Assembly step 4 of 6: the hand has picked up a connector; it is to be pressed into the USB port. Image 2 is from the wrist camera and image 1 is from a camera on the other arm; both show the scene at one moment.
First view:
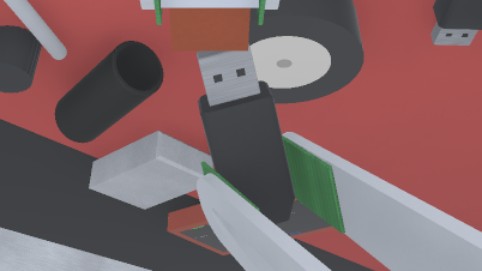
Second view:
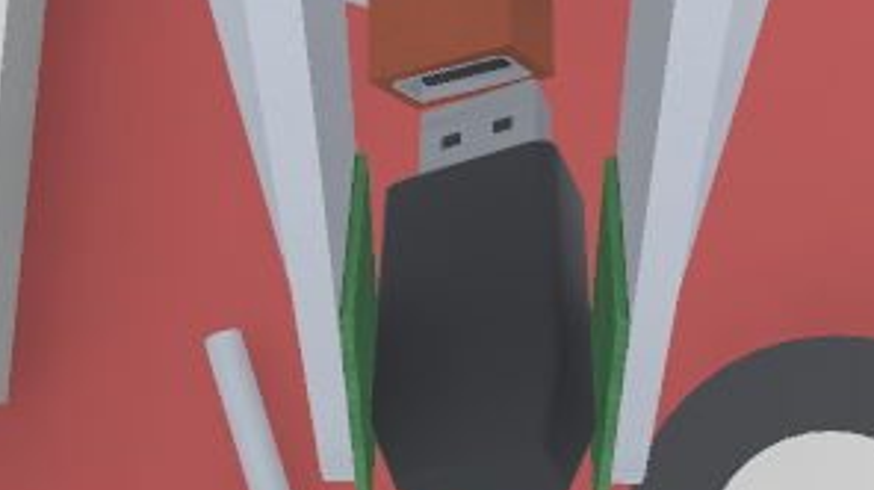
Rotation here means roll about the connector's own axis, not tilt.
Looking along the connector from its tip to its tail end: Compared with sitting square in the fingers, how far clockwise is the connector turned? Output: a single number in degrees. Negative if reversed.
+23
